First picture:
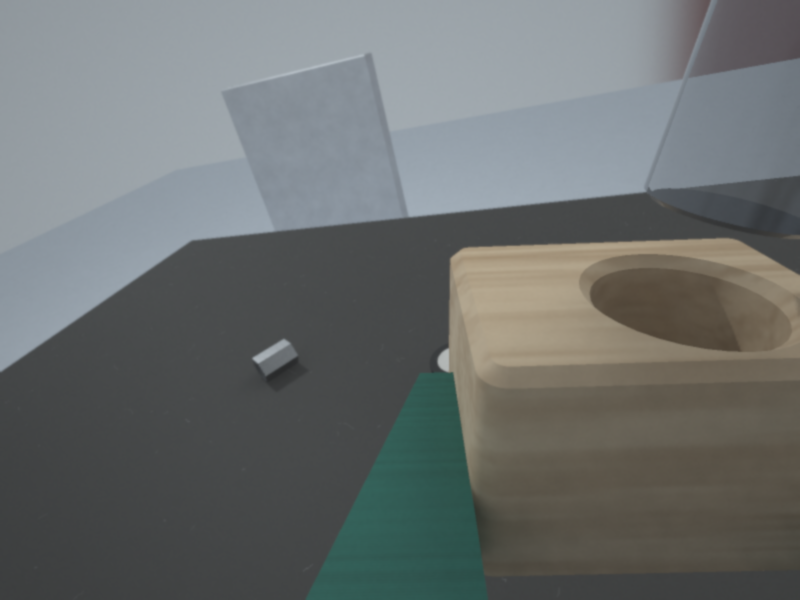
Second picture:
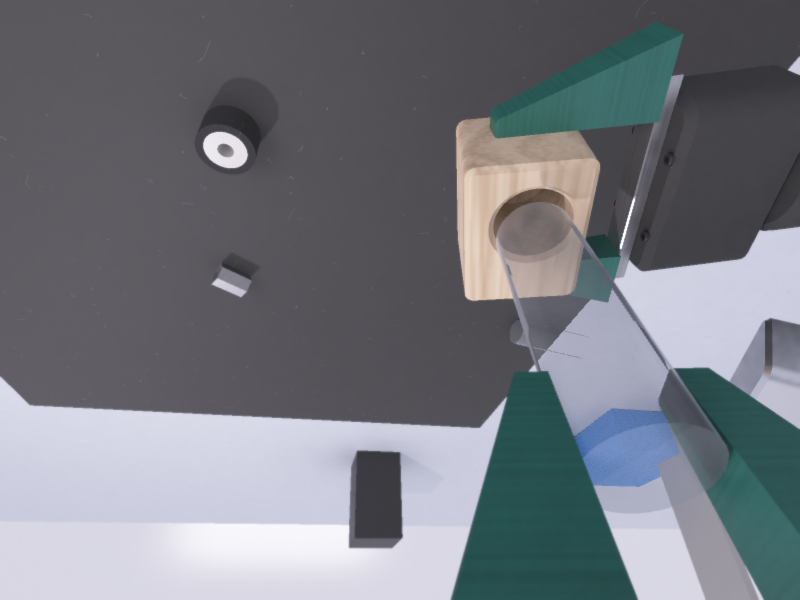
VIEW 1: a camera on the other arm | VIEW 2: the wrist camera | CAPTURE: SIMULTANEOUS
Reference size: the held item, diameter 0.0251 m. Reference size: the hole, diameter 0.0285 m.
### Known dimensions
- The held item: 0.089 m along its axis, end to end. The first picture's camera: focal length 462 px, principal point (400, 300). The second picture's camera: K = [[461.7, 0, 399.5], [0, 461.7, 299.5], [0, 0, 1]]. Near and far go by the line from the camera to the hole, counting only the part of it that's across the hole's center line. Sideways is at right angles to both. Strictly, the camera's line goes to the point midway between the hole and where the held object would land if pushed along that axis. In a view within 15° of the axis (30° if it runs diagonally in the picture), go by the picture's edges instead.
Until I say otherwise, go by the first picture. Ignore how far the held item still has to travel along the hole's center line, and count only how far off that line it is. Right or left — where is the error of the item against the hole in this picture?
Right
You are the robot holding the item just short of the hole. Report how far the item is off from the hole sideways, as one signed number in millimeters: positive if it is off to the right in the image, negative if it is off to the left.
+2 mm
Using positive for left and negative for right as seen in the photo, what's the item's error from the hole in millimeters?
-2 mm
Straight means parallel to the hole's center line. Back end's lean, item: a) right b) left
a
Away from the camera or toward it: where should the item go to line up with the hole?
Toward it
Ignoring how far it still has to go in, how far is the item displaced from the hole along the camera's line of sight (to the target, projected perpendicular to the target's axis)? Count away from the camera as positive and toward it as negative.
+5 mm
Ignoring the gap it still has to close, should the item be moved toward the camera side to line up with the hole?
Yes
